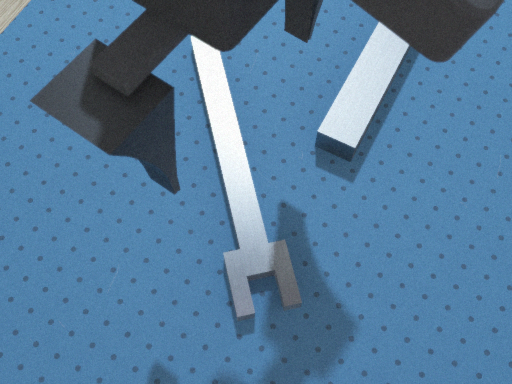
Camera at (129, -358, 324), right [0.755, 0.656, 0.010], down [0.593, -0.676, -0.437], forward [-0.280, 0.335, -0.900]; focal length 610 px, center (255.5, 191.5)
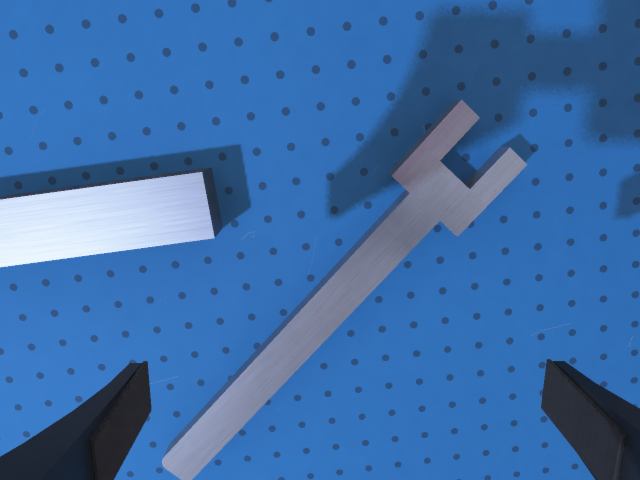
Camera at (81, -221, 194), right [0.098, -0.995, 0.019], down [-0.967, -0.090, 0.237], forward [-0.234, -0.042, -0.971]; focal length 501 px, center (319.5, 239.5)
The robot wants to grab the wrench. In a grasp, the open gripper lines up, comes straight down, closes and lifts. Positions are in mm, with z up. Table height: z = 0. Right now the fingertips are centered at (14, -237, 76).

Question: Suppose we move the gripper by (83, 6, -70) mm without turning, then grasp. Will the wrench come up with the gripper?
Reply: No
